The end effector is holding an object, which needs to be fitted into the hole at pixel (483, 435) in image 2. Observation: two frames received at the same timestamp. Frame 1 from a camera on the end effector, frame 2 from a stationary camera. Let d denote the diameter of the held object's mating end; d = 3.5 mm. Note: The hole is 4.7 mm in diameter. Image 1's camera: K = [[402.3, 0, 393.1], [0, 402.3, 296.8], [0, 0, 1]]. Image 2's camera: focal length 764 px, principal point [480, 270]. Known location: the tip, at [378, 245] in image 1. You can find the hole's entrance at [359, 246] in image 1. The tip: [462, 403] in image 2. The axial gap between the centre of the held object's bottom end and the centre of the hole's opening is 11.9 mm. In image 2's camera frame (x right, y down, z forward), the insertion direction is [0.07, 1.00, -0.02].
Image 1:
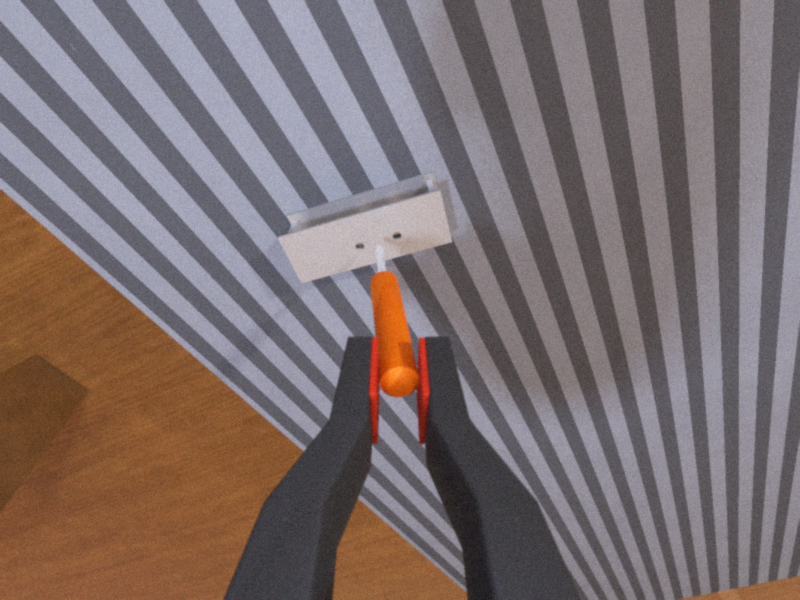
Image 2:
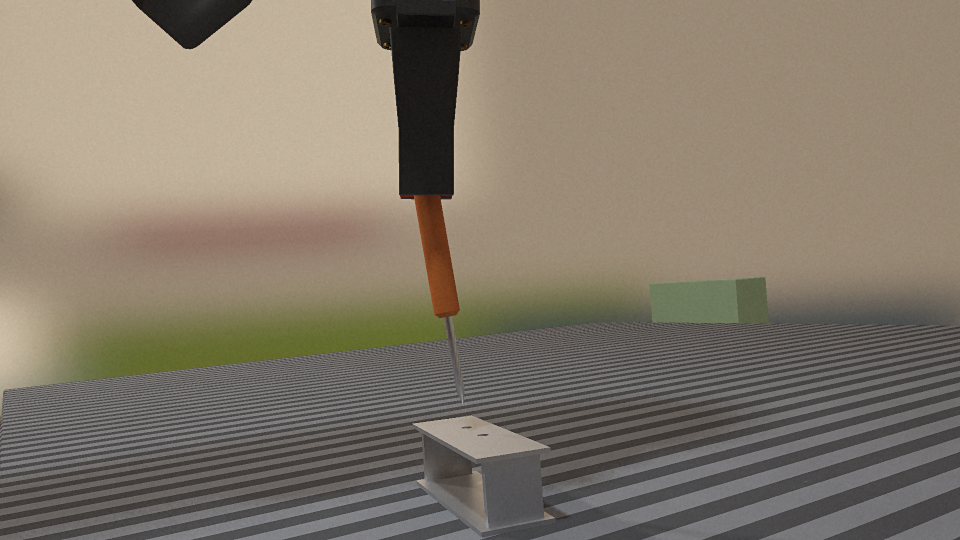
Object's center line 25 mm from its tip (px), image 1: [381, 267]
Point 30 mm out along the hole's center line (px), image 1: [357, 278]
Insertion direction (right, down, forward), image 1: [-0.04, -0.59, 0.81]
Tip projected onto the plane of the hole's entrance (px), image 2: [464, 432]
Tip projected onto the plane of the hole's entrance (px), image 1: [378, 233]
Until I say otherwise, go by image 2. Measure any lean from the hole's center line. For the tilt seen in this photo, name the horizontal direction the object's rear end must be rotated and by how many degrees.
Right, 6°
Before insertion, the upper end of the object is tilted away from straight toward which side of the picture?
Left
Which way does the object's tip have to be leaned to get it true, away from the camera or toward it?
Away
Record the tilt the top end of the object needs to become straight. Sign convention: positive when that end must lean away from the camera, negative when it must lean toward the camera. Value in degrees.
-3°
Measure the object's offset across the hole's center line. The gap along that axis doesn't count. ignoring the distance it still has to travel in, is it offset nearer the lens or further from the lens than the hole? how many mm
further from the lens, 9 mm
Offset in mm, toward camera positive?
-9 mm
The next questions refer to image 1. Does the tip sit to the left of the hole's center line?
No
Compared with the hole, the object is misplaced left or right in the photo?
Right
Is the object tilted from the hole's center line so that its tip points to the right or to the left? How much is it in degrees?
3 deg left
